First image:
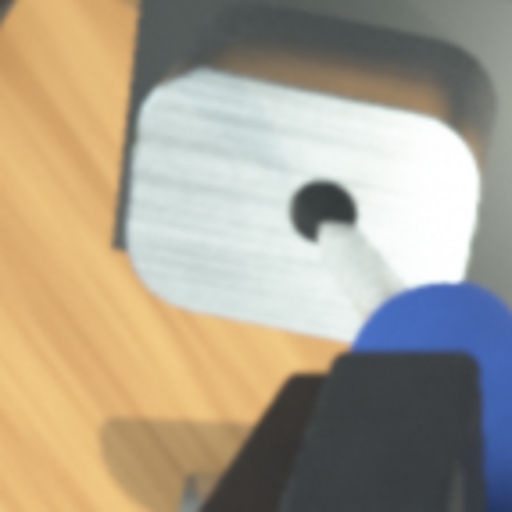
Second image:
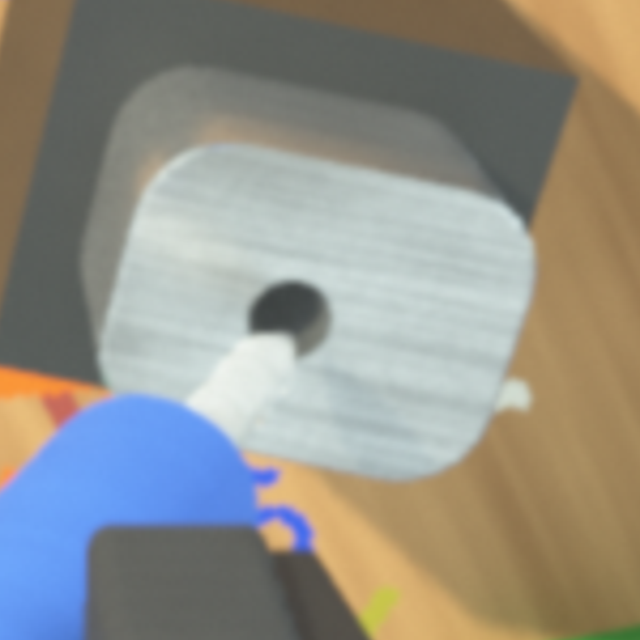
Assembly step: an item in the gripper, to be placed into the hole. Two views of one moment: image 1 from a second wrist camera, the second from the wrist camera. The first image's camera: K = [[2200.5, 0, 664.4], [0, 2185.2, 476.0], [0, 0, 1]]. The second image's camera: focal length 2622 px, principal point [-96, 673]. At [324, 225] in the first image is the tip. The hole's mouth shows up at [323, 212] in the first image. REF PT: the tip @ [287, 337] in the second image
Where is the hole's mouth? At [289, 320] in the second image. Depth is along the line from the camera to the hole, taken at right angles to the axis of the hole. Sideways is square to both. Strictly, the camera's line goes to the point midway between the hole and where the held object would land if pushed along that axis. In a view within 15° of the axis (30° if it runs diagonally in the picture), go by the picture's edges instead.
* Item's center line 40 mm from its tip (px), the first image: [472, 413]
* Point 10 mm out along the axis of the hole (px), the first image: [305, 255]
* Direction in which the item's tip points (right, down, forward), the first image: [-0.37, -0.41, 0.83]
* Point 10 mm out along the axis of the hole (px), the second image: [309, 368]
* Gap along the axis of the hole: 3.3 mm
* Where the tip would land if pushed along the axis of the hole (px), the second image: [281, 321]
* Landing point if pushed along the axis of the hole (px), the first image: [329, 211]
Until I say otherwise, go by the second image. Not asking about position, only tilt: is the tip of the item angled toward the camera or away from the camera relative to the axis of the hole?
Away
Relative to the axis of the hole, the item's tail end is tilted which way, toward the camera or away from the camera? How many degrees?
Toward, 9.5 deg
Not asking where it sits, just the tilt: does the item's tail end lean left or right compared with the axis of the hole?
Left
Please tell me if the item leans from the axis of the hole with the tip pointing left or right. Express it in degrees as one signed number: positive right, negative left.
19.9
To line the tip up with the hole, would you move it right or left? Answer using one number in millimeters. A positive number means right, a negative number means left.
0.5
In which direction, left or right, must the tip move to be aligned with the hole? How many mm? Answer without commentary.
Right, 0.5 mm
